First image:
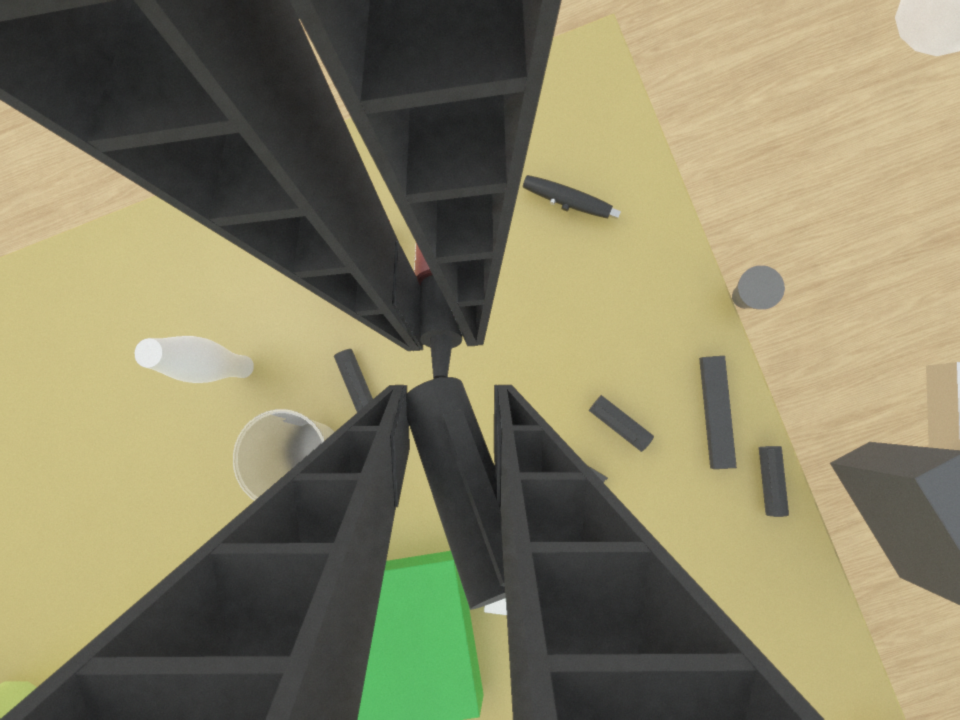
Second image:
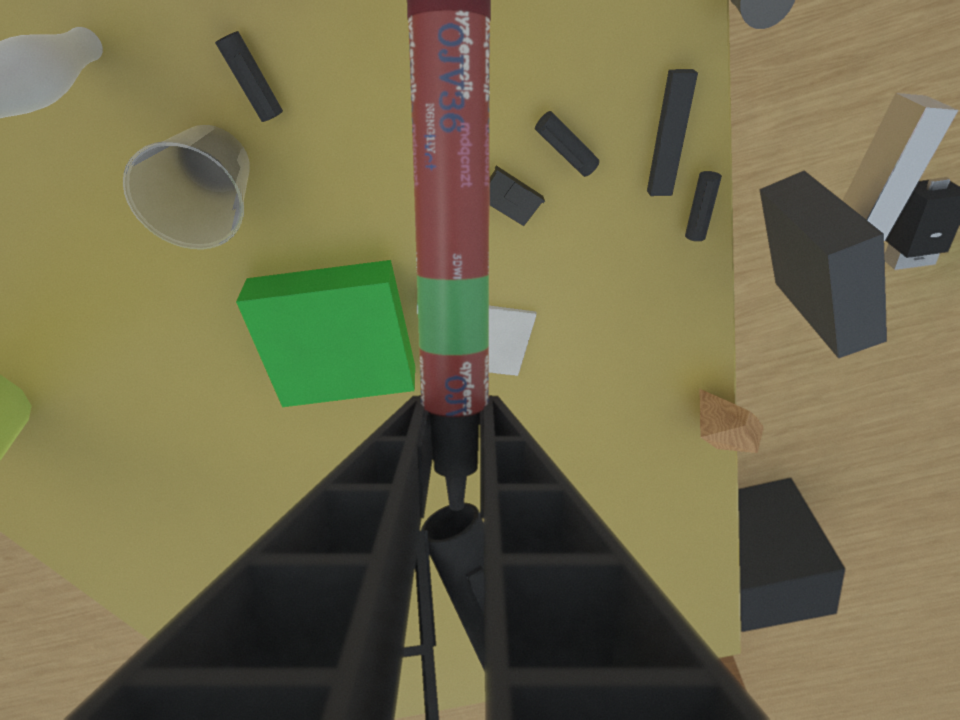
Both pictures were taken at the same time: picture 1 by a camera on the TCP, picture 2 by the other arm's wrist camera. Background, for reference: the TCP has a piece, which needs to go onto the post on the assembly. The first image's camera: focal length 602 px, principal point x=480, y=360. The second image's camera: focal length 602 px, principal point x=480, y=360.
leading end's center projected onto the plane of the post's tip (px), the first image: x=432, y=378
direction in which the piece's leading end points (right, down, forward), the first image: [-0.34, -0.84, 0.42]
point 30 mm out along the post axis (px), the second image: x=458, y=612
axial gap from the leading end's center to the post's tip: 3.7 mm
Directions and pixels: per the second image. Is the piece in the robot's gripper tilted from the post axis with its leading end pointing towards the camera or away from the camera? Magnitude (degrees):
2 degrees towards
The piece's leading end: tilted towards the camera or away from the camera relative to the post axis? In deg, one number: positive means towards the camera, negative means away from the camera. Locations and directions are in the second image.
2
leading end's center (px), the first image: x=432, y=392
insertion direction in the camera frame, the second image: [0.00, -0.95, -0.30]
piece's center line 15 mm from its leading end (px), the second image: x=470, y=570
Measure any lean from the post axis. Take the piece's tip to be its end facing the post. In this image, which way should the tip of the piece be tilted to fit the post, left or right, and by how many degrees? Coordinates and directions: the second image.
Right, 20 degrees
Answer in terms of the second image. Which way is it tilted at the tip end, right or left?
left
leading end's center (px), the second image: x=449, y=521
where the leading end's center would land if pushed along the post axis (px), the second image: x=448, y=507
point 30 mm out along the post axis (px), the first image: x=436, y=506
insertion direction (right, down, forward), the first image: [-0.01, -0.90, 0.44]
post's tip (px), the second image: x=456, y=506
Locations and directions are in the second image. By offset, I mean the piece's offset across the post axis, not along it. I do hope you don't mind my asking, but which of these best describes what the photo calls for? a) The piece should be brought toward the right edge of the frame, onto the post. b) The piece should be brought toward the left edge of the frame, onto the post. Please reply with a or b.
a
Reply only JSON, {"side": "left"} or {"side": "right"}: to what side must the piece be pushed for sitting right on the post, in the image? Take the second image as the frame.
{"side": "right"}
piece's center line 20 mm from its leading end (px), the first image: x=460, y=472
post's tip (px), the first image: x=440, y=378
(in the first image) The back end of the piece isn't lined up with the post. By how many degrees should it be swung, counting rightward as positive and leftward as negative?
-20°
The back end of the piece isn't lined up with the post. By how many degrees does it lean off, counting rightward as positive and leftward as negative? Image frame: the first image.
+20°
